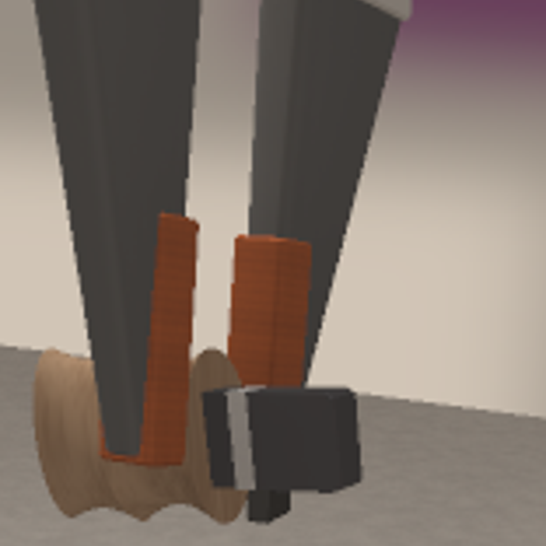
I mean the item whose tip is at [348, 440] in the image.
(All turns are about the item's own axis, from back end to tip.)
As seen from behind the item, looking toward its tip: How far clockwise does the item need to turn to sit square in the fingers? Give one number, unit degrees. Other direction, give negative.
-9
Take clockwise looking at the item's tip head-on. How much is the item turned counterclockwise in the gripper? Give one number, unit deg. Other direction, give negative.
9
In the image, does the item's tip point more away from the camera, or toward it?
toward
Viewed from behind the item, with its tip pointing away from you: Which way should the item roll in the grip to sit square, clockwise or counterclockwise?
counterclockwise
